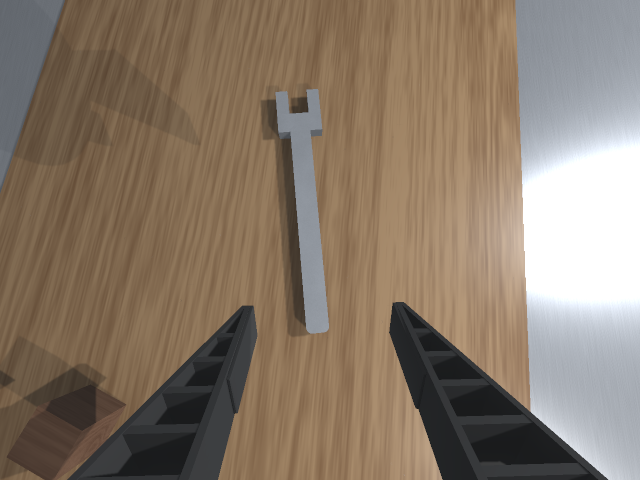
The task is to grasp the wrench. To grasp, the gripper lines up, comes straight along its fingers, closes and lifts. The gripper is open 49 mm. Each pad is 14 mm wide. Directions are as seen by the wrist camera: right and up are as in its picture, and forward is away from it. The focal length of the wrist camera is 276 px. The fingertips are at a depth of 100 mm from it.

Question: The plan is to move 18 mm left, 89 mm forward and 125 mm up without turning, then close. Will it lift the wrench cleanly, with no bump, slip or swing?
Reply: No
